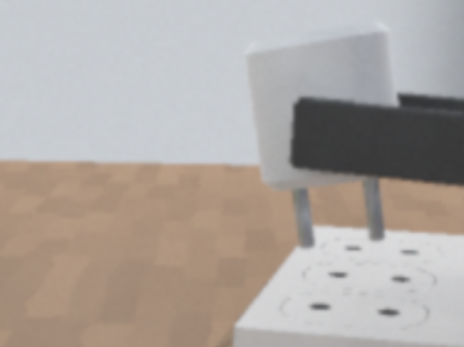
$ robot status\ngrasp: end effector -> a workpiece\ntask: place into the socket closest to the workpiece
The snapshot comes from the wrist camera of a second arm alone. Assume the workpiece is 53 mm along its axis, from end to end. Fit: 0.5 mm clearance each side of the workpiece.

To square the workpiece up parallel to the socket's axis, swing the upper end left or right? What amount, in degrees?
right, 10°
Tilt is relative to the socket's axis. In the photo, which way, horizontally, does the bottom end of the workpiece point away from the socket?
Right
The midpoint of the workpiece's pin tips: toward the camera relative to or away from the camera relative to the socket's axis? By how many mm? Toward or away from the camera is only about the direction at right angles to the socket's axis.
Hard to tell from this view: probably between 5.0 mm toward and 6.0 mm away. A closer look or another angle would help.
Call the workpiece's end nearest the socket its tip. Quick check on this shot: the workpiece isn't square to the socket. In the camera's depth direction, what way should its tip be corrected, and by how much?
Away from the camera, 4°
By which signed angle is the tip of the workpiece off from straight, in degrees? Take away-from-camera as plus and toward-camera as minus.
-4°
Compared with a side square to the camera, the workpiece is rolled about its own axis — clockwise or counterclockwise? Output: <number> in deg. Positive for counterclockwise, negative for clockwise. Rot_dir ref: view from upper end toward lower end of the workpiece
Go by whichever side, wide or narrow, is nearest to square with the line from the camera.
-13
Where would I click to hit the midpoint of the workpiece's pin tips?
(342, 244)
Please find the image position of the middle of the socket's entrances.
(354, 309)
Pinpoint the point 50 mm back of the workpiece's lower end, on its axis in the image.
(317, 46)
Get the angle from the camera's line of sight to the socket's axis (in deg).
74°
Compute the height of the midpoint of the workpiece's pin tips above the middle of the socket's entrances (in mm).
18.1 mm
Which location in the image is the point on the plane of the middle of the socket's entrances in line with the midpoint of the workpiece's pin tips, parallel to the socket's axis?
(338, 309)
